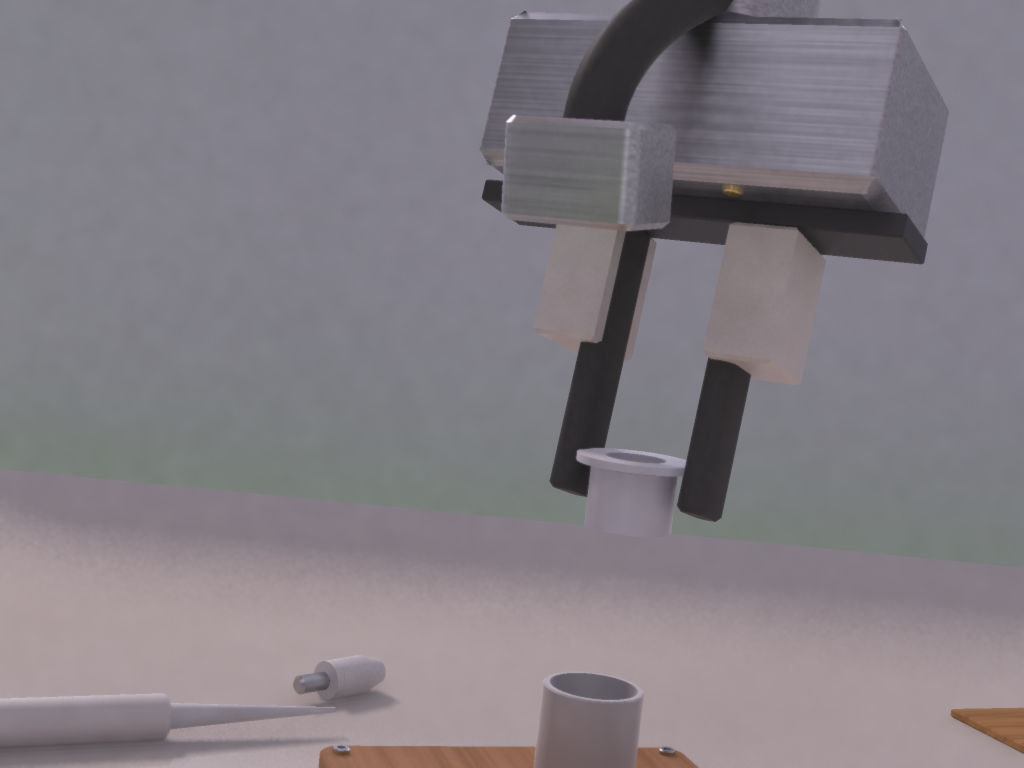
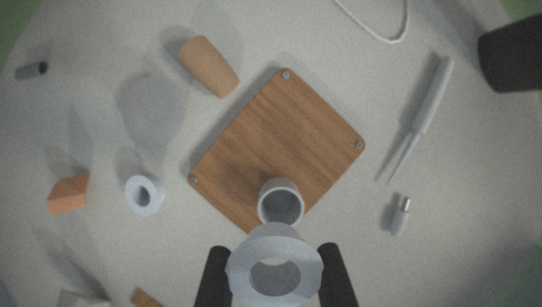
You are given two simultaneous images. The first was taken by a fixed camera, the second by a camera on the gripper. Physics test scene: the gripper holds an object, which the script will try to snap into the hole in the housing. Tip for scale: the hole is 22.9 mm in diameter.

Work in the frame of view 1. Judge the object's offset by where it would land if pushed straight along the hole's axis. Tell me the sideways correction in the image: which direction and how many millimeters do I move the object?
Left, 3.9 mm

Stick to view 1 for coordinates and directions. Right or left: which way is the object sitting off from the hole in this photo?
right

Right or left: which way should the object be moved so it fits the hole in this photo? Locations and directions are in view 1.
left

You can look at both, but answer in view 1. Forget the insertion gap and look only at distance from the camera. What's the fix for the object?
Move it away from the camera.

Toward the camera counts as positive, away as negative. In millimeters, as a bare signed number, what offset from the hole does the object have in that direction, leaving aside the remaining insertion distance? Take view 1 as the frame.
2.1
